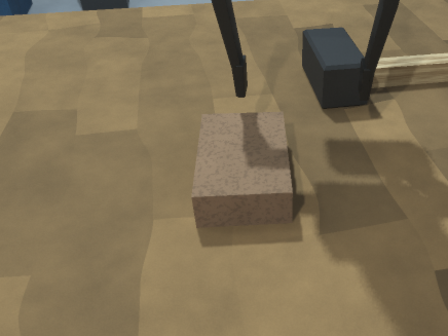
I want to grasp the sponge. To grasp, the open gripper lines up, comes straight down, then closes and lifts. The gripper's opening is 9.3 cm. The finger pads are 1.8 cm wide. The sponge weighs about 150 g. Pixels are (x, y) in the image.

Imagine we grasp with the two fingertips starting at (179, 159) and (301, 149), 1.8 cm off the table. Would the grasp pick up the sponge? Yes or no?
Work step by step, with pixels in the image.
Way in: clear.
The fingers overlap it by 1.0 cm from their tips.
Width at the pads: 6.7 cm
Once gripped, the pads press on it head-on.
Weight: about 150 g
Center of mass: (243, 164), 0.8 cm horizontally from the middle of where it's gripped
The pads can hold that.
Answer: Yes
